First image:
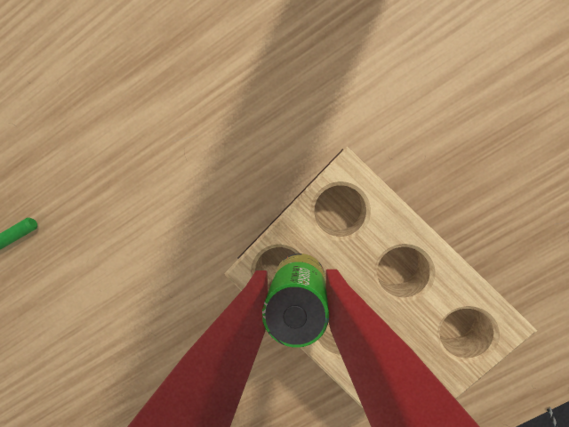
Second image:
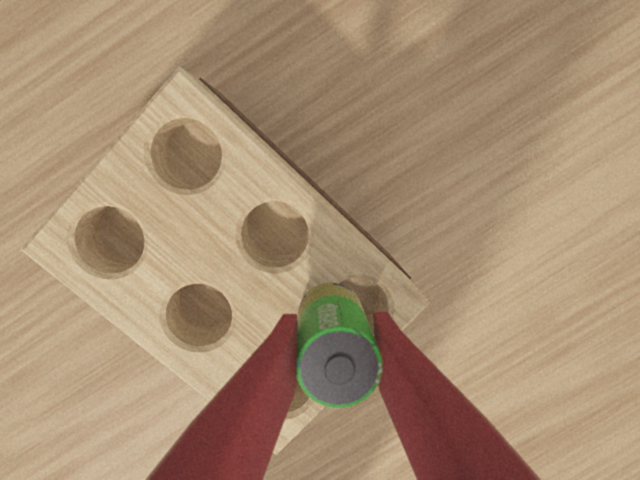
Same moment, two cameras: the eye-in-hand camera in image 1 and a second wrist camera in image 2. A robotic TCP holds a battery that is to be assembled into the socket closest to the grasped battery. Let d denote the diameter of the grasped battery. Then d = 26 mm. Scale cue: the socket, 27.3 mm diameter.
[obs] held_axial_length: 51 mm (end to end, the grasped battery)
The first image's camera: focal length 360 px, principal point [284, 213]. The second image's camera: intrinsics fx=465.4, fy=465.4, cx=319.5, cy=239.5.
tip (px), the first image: [300, 277]
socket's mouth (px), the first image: [279, 272]
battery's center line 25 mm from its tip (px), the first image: [298, 293]
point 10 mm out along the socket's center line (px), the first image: [277, 278]
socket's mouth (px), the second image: [357, 310]
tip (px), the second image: [330, 313]
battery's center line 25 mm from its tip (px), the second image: [334, 336]
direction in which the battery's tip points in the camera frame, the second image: [-0.03, -0.17, 0.98]
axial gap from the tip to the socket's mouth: 5.1 mm
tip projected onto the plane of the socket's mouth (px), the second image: [329, 309]
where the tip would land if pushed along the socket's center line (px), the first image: [300, 274]
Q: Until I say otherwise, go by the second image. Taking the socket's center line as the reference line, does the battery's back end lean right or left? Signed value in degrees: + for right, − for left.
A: -1
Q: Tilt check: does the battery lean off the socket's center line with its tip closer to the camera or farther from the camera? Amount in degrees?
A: 1 degree farther
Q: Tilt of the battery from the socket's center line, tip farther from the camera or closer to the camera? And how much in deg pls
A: 1 degree farther
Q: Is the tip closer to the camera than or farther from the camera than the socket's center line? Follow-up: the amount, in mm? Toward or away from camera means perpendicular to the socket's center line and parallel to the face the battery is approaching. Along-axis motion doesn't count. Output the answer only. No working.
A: 3.9 mm closer
